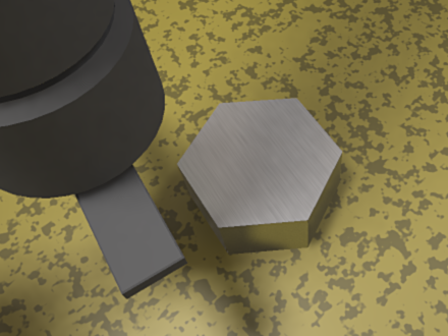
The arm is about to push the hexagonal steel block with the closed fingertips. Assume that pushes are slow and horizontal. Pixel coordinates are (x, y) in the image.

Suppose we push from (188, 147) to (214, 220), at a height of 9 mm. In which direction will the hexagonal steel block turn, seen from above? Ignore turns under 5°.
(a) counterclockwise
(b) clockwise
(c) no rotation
a
